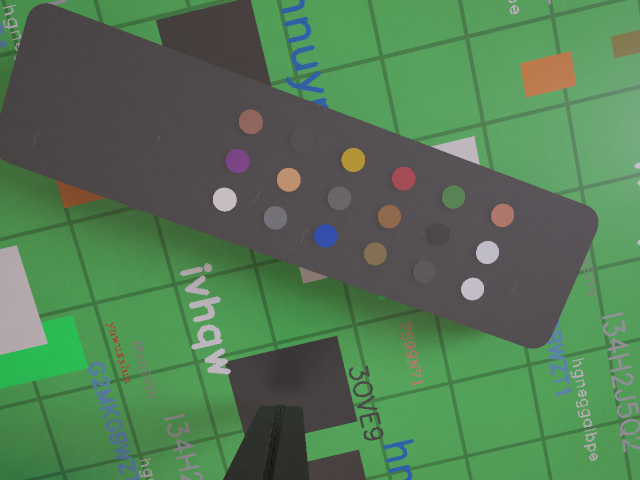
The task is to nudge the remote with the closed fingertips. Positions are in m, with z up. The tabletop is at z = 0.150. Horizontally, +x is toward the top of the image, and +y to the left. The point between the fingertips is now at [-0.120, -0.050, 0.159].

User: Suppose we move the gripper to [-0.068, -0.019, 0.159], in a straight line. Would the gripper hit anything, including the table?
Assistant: No

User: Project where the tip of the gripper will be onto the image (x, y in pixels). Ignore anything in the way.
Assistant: [187, 264]

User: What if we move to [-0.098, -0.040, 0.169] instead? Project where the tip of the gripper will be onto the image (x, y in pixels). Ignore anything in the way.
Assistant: [248, 363]
